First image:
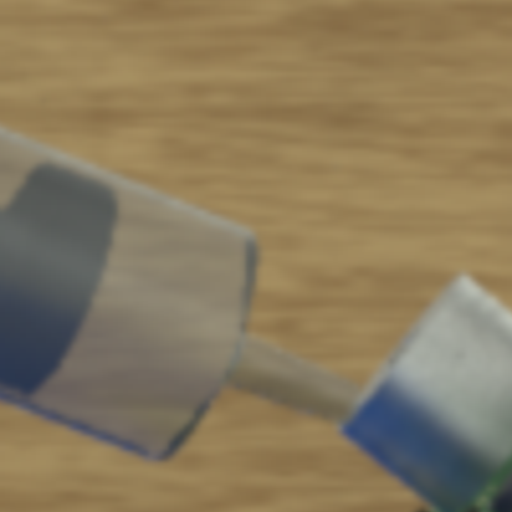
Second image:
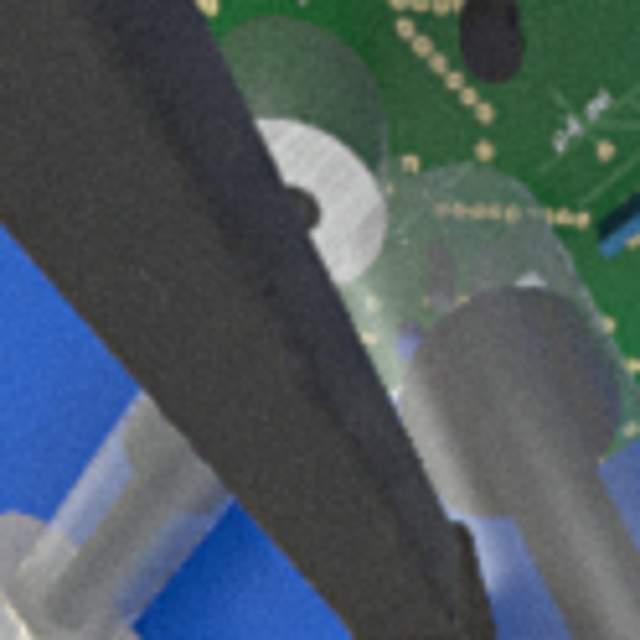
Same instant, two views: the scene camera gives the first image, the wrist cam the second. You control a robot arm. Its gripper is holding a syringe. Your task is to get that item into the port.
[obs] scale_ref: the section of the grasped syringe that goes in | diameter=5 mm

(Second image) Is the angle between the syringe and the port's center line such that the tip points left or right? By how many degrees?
Left, 20 degrees
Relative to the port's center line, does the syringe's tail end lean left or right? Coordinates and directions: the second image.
Right
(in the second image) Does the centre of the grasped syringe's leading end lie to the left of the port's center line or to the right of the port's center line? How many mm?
Right, 10 mm
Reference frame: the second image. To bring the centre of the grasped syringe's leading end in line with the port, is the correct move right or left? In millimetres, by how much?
Left, 10 mm
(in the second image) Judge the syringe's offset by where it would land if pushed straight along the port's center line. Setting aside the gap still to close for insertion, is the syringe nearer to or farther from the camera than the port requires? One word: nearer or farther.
nearer
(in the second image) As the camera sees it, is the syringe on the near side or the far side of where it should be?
the near side
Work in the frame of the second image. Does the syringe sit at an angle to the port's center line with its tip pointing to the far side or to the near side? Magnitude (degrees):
Far side, 7 degrees
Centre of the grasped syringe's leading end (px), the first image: [351, 405]
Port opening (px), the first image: [399, 351]
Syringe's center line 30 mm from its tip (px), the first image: [56, 286]
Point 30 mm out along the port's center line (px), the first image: [149, 147]
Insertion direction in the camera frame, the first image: [0.78, 0.63, 0.00]
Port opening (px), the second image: [295, 209]
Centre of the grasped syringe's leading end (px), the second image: [393, 175]
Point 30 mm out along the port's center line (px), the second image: [288, 451]
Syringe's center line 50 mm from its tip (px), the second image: [587, 557]
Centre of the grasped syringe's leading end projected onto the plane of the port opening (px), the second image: [393, 168]
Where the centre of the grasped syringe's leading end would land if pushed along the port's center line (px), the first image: [359, 411]
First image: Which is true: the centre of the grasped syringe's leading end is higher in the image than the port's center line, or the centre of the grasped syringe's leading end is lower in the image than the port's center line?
Lower
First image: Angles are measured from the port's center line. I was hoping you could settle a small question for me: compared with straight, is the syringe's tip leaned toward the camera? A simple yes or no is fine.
No
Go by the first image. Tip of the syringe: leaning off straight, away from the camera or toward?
Away
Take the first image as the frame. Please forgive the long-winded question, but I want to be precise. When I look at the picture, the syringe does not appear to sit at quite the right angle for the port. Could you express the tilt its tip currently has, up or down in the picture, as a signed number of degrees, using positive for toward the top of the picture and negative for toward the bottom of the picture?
+16°
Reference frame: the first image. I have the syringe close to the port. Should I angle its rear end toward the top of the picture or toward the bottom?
Top
